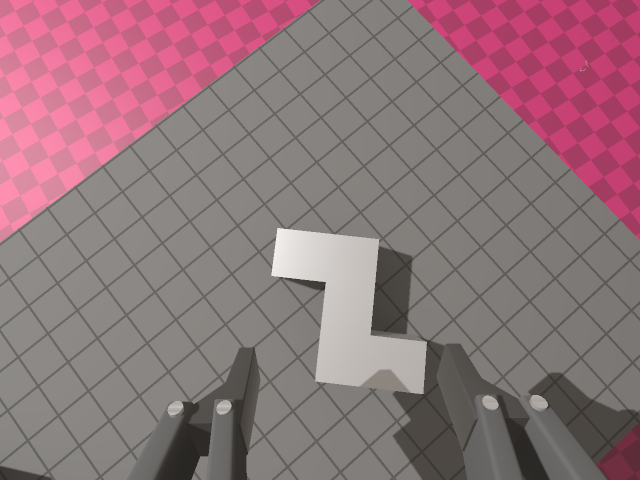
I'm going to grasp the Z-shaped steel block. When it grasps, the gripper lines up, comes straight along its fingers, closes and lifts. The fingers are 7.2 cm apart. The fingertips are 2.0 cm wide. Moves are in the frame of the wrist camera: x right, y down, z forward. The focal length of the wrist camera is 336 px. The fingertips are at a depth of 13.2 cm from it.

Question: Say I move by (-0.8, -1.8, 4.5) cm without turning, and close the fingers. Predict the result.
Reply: The fingers miss it, and close on air.

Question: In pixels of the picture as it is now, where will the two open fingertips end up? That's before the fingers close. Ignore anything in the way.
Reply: (257, 299) and (394, 297)

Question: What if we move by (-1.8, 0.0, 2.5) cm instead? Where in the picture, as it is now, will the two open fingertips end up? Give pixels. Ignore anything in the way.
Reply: (230, 344) and (383, 341)

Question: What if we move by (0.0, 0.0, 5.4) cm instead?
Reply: (275, 328) and (405, 326)

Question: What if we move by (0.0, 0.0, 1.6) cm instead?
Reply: (264, 351) and (427, 348)
